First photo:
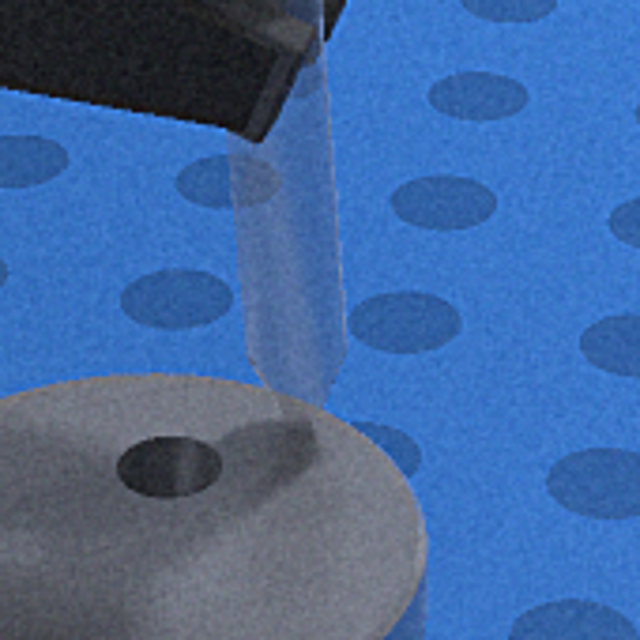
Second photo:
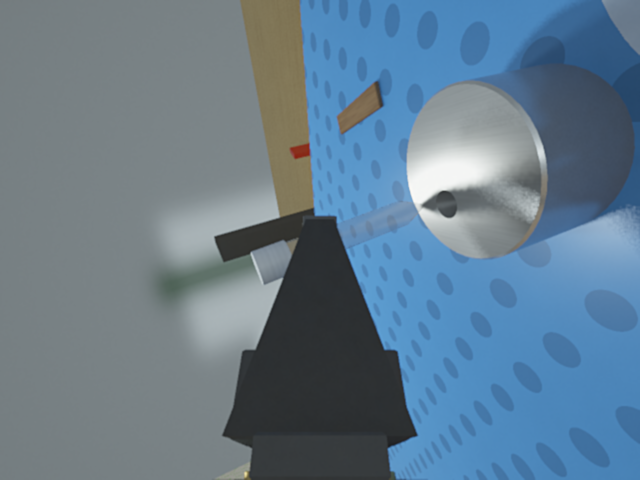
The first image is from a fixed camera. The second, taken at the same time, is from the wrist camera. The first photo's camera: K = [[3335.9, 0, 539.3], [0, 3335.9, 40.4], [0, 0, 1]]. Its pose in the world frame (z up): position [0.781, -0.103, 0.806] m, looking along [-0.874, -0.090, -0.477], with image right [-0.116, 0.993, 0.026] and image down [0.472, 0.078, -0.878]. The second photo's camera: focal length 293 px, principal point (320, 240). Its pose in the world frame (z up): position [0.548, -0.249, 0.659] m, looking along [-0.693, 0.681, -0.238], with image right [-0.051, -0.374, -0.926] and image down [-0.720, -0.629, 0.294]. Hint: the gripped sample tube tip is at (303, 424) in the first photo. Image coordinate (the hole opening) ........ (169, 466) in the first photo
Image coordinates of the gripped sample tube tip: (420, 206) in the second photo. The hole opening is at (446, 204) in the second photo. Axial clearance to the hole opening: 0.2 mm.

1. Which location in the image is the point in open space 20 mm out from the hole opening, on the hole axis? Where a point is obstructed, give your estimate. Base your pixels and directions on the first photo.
(164, 322)

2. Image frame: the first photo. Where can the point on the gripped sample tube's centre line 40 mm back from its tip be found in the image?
(278, 128)

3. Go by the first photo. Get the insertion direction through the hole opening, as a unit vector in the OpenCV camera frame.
[-0.03, 0.88, 0.48]

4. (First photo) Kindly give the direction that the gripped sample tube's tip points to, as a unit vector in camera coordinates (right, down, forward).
[0.04, 0.89, 0.46]

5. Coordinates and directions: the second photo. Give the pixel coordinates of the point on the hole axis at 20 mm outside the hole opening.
(405, 217)

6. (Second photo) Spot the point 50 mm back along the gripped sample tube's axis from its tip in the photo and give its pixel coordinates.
(326, 242)

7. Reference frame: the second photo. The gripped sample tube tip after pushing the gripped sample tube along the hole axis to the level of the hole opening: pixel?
(421, 205)

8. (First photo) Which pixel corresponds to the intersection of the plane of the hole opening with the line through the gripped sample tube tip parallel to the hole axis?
(303, 426)

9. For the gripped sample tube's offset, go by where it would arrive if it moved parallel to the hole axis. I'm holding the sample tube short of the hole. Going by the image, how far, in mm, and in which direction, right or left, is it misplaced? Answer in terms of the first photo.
15.7 mm, right

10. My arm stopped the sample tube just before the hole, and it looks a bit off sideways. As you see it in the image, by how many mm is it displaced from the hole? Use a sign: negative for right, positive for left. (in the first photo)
-15.7 mm

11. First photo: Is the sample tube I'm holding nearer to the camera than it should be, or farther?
It's farther than it should be.

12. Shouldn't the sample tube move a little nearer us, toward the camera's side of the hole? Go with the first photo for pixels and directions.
Yes
